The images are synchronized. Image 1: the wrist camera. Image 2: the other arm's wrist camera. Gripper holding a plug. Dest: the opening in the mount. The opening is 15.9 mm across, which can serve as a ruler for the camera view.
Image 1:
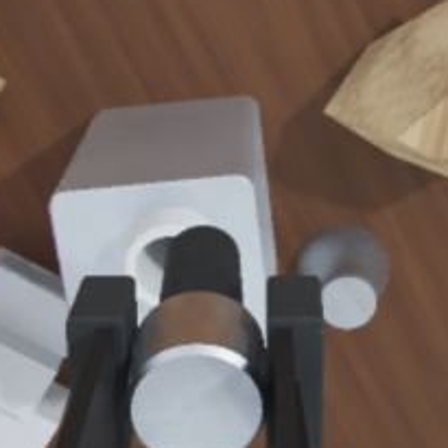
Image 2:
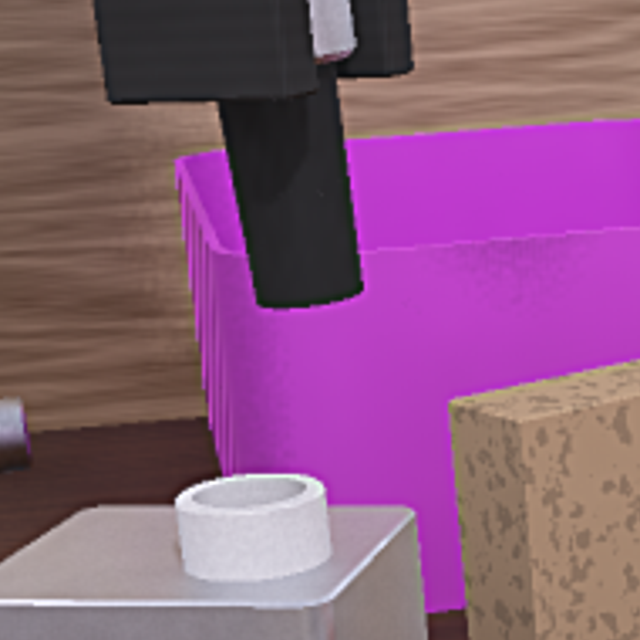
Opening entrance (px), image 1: [171, 269]
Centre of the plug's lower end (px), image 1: [203, 258]
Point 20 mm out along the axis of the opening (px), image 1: [161, 315]
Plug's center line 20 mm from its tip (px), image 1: [200, 315]
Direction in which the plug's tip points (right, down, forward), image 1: [-0.05, -0.32, 0.95]
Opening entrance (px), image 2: [249, 492]
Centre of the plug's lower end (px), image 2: [310, 296]
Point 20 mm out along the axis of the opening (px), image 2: [231, 351]
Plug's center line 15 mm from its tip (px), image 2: [291, 178]
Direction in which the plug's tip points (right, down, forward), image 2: [0.09, 0.91, 0.40]
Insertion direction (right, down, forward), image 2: [0.05, 0.93, 0.36]
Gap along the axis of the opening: 29.2 mm
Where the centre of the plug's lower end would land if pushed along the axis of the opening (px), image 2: [335, 514]
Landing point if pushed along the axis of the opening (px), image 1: [212, 195]
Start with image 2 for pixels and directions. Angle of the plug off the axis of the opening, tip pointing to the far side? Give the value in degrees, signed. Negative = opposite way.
2
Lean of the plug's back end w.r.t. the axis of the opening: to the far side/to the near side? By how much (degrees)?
2 deg to the near side
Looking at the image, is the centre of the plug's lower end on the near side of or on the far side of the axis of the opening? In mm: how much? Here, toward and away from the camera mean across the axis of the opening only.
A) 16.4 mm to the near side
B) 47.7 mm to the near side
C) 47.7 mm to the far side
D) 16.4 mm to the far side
A
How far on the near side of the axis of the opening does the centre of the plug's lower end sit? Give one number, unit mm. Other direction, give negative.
16.4
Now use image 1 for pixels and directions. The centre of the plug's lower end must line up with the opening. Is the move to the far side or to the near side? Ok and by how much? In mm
18.9 mm to the far side
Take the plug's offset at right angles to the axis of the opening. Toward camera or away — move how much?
18.9 mm away from the camera.
